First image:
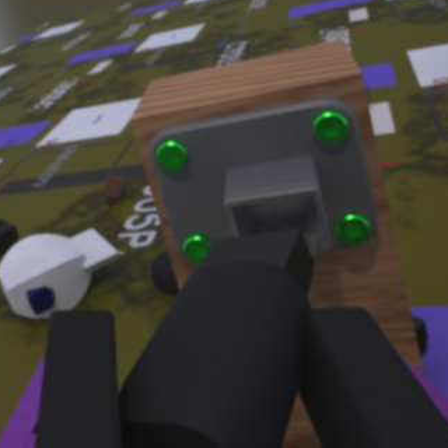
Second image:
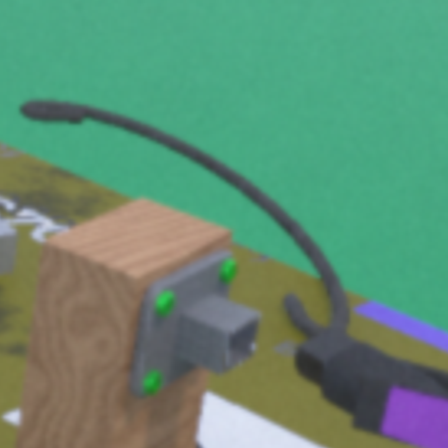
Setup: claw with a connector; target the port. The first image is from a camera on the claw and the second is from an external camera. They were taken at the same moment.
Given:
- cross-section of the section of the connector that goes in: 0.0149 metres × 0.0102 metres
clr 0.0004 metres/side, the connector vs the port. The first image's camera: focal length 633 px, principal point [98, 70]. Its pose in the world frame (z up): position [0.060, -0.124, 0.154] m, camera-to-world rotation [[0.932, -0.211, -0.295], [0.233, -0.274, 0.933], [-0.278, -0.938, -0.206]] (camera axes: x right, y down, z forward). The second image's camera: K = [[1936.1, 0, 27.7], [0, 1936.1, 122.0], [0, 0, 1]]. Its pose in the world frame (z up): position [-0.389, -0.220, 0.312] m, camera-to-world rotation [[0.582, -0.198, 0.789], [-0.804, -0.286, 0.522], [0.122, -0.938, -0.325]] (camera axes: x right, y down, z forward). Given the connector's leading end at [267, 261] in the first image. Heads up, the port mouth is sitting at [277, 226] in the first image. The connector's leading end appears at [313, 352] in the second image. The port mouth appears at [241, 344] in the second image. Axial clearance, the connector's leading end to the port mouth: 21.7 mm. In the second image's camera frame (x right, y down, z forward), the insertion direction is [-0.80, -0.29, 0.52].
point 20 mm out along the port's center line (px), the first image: [281, 287]
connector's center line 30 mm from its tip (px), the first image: [204, 401]
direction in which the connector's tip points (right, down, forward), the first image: [0.48, -0.33, 0.82]
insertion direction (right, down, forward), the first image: [0.23, -0.27, 0.93]
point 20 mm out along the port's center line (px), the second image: [305, 369]
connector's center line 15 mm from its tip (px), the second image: [355, 376]
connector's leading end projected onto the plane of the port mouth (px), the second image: [243, 324]
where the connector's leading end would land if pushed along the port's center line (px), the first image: [266, 198]

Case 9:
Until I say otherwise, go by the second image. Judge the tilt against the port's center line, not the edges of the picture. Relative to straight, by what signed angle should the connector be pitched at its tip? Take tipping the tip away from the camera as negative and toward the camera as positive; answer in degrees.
+14°

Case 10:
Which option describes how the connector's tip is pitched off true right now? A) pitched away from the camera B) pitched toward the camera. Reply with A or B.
A

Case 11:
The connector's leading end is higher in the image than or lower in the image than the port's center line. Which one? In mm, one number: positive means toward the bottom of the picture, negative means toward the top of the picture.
-5

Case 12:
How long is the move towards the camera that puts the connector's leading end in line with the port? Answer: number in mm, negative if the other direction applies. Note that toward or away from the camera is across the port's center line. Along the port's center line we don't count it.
-3

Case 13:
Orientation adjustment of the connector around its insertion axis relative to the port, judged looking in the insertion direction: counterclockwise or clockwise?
clockwise

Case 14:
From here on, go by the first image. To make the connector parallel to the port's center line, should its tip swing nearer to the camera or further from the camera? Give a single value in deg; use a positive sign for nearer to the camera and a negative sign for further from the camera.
-3

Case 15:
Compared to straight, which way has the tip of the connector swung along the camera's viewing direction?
Toward the camera
